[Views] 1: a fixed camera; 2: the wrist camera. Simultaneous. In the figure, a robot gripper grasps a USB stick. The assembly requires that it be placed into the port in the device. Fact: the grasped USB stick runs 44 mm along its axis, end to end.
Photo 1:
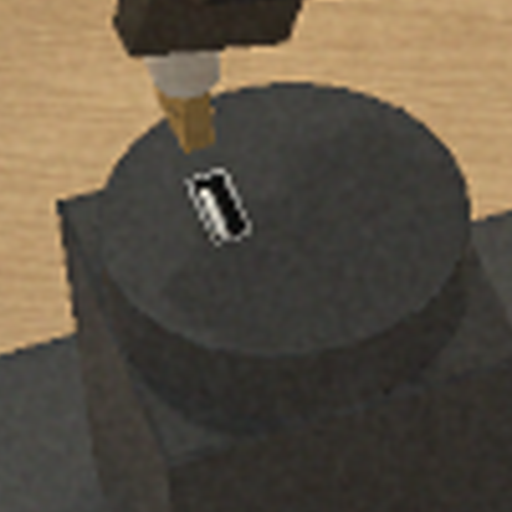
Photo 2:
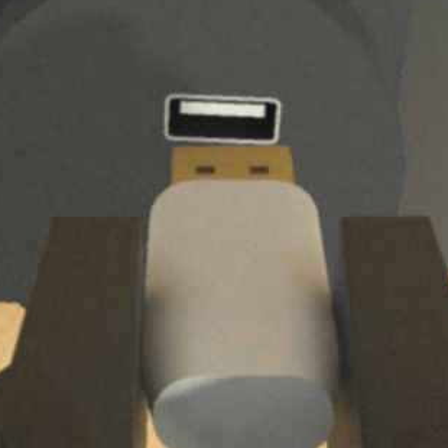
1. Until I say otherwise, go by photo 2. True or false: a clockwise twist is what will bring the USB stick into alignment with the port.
True

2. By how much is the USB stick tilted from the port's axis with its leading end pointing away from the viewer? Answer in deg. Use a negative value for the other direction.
0

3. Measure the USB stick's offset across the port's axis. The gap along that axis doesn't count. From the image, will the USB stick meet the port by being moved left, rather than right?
Yes

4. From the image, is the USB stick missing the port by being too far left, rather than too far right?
No

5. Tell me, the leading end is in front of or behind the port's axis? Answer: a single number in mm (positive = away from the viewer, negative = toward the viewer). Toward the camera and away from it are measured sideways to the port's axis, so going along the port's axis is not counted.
-3.4

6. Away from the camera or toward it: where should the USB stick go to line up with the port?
Away from it
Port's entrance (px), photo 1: (219, 206)
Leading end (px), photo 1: (185, 121)
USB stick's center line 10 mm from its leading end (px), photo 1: (179, 70)
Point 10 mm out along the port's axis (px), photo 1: (214, 158)
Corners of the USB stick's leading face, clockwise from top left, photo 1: (155, 97), (185, 88), (216, 144), (185, 154)
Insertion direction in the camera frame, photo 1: [-0.01, 0.64, 0.77]
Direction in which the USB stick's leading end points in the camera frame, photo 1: [-0.01, 0.64, 0.77]
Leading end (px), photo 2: (231, 165)
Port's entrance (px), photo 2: (222, 119)
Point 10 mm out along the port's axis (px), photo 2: (223, 157)
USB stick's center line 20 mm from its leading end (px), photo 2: (235, 262)
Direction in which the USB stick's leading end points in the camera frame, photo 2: [0.00, -0.52, 0.85]
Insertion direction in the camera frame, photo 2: [0.00, -0.53, 0.85]
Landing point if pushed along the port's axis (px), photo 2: (227, 91)
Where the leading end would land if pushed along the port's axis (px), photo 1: (195, 211)
